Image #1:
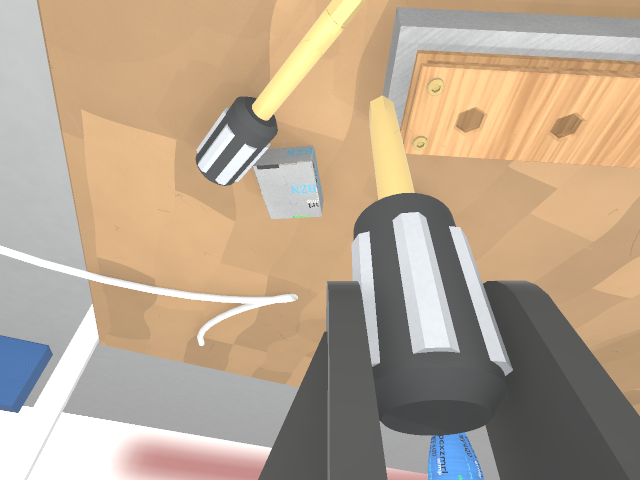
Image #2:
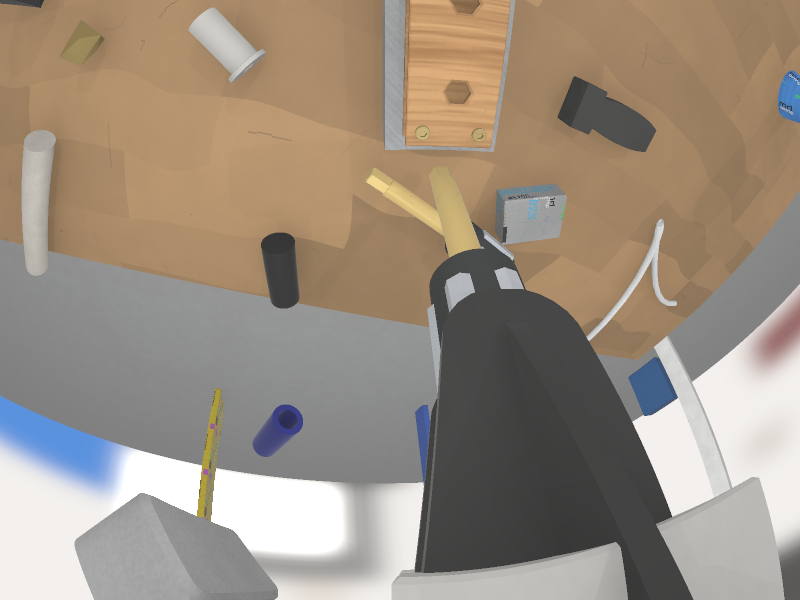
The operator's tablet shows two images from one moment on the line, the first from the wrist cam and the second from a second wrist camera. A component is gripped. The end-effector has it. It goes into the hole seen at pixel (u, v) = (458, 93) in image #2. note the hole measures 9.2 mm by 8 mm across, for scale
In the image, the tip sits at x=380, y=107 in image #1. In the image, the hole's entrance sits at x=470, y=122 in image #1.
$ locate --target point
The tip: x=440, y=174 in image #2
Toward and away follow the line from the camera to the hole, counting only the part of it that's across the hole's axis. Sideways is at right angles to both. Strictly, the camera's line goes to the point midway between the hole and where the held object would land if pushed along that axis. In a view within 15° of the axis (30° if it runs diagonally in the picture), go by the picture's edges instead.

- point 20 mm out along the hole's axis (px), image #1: x=483, y=157
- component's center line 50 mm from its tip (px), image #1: x=398, y=206
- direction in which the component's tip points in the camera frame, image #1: [0.04, -0.72, 0.69]
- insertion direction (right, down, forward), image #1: [0.08, -0.75, 0.65]
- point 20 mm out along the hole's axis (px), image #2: x=475, y=109
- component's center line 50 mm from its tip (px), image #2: x=467, y=261
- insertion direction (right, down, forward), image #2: [-0.09, -0.75, 0.66]
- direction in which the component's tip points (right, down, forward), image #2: [-0.04, -0.72, 0.69]
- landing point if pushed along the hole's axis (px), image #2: x=439, y=172
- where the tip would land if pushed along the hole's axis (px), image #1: x=380, y=105
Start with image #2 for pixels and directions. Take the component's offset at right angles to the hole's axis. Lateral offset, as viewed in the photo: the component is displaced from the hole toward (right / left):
Left
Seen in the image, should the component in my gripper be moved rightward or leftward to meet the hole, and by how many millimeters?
Rightward, 20.9 mm
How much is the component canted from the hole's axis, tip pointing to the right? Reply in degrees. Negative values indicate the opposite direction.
1
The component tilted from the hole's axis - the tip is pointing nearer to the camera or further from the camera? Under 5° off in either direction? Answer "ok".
ok
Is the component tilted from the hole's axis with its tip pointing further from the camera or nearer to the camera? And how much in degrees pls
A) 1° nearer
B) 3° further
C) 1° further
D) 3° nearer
B
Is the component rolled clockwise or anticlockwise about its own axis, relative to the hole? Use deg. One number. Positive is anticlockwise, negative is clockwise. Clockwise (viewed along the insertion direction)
2
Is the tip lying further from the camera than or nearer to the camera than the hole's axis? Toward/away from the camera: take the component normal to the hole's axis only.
further
